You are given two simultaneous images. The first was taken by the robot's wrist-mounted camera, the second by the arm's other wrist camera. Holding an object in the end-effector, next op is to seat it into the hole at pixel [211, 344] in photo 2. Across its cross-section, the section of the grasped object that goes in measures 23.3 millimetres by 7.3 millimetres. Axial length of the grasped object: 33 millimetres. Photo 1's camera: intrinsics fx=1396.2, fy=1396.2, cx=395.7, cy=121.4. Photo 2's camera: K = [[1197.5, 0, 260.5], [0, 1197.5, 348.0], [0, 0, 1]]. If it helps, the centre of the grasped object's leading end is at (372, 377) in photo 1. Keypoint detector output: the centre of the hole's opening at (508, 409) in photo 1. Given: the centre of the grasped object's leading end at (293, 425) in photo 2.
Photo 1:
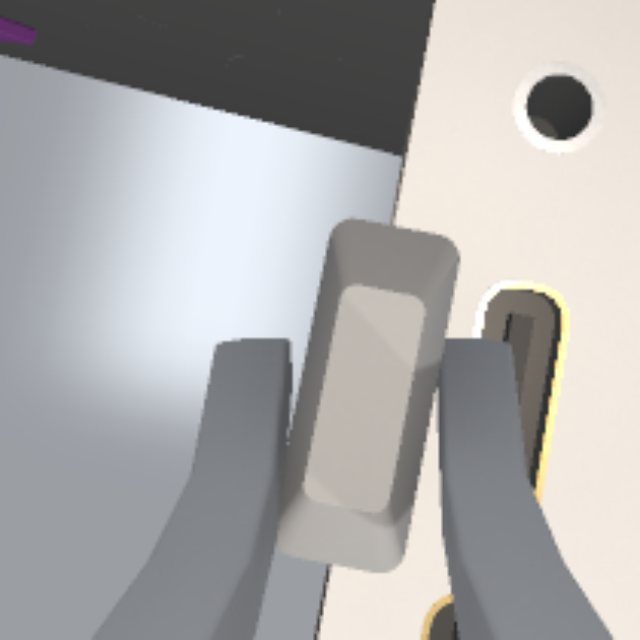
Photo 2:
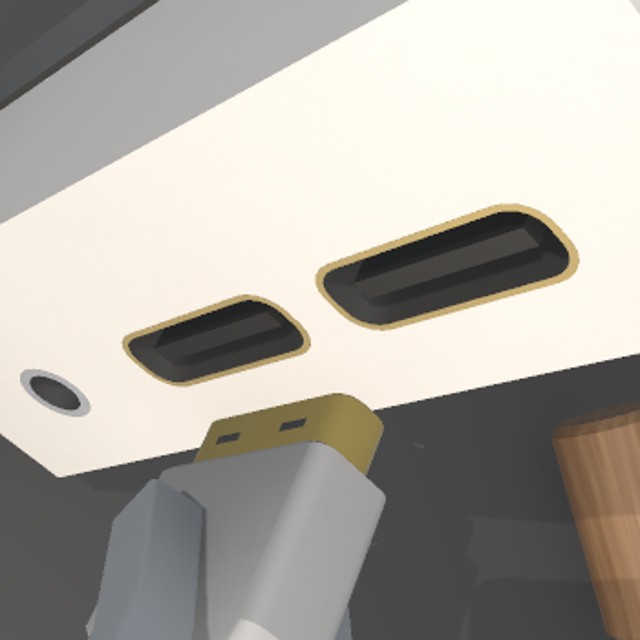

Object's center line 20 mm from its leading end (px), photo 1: (368, 388)
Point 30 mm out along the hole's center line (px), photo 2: (80, 604)
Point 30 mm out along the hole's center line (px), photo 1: (539, 435)
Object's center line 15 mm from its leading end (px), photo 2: (241, 545)
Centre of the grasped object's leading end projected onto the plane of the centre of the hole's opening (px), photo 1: (372, 377)

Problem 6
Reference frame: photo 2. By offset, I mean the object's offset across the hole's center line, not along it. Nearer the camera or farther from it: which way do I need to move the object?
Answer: Nearer the camera.

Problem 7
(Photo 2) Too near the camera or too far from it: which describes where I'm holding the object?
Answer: Too far from it.

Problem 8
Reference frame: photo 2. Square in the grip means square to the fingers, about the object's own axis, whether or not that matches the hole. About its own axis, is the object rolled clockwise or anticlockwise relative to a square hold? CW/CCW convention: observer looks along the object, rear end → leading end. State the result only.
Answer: Clockwise
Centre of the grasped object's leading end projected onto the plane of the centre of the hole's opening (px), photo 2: (294, 423)

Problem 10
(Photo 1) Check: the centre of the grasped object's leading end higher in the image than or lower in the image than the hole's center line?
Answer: Higher

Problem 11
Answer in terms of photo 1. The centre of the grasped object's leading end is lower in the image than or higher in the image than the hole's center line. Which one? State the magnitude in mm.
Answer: Higher, 3.1 mm
